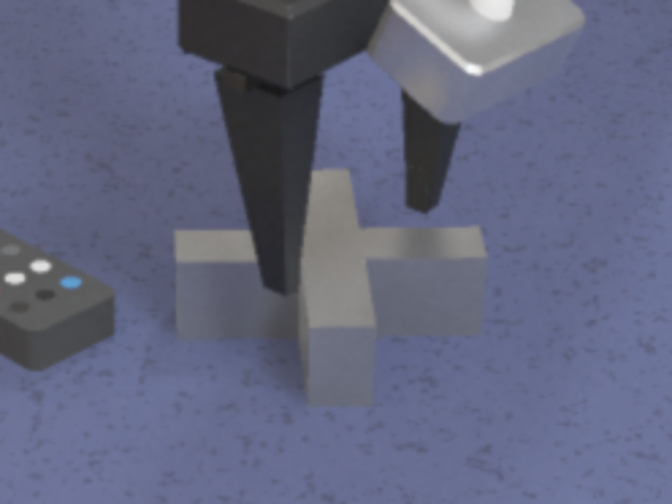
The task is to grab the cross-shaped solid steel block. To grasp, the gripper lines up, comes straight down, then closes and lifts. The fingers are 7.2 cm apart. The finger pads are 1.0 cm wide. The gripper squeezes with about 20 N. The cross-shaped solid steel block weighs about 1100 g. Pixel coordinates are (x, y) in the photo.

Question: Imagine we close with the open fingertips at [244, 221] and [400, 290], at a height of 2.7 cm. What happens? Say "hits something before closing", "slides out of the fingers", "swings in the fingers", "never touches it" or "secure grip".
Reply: secure grip
